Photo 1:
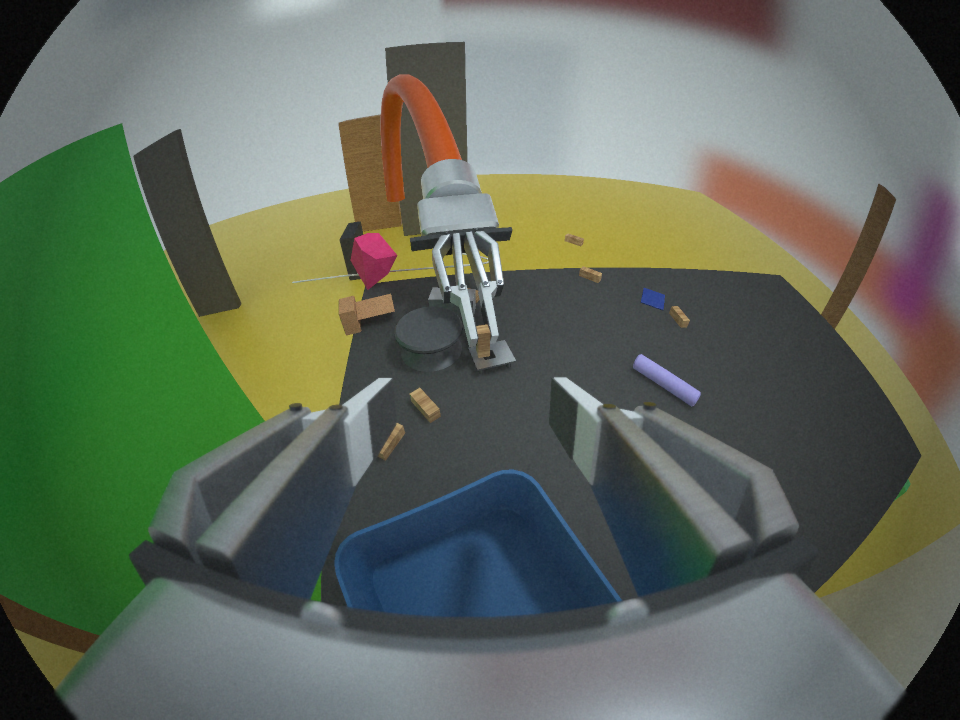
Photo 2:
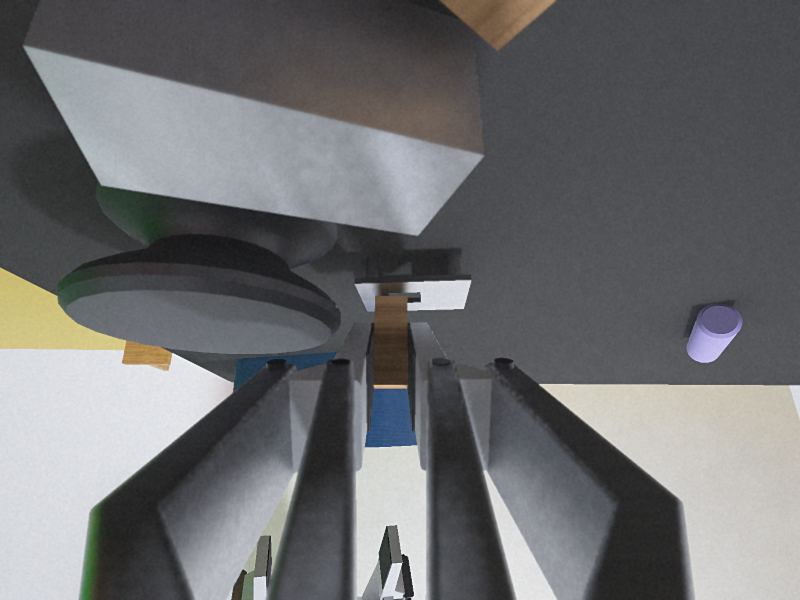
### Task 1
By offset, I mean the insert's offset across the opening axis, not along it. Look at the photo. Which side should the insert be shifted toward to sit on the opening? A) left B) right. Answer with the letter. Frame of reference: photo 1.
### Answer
B
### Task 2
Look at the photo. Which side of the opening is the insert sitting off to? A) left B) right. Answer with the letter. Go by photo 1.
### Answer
A
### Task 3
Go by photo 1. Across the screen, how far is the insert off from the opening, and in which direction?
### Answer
5.8 mm to the left
